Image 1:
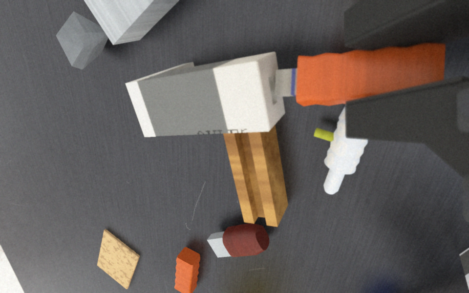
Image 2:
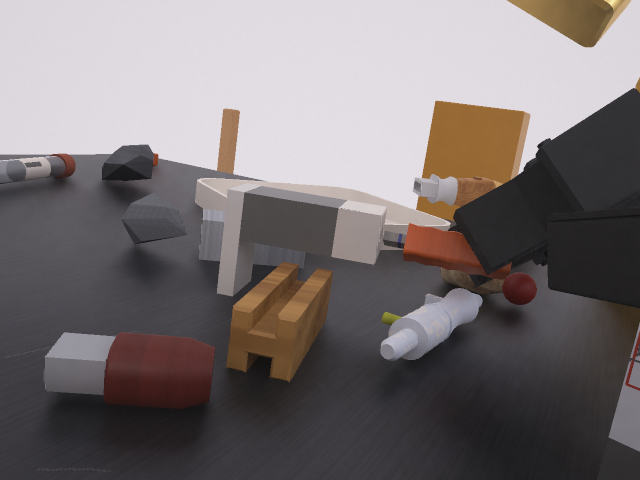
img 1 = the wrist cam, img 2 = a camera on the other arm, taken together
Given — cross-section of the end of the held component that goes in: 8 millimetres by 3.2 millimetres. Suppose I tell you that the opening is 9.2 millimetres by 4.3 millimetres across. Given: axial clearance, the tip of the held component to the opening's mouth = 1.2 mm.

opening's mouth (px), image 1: (272, 90)
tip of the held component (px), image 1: (276, 83)
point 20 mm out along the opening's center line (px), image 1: (337, 82)
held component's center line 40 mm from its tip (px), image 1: (423, 74)
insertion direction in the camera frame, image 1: [-0.88, 0.01, 0.48]
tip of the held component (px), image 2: (384, 238)
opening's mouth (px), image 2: (381, 234)
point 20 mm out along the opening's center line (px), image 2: (437, 244)
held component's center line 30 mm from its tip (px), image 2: (469, 254)
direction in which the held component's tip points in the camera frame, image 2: [-0.96, -0.19, 0.21]
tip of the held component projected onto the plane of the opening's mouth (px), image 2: (381, 237)
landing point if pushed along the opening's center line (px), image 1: (273, 83)
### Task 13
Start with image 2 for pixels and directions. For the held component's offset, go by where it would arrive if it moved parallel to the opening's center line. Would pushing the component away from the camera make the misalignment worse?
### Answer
Yes
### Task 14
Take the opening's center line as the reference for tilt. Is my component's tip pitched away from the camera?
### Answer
Yes.
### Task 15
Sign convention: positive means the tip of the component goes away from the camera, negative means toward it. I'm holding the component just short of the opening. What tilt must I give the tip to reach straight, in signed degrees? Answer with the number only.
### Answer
-4
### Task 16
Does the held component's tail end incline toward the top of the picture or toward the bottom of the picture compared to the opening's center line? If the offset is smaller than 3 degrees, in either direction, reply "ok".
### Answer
ok
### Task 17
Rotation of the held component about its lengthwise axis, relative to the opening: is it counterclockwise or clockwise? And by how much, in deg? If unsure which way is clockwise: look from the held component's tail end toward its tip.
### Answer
clockwise, 26 degrees
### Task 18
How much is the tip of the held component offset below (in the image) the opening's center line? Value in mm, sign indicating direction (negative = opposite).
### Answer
1.0
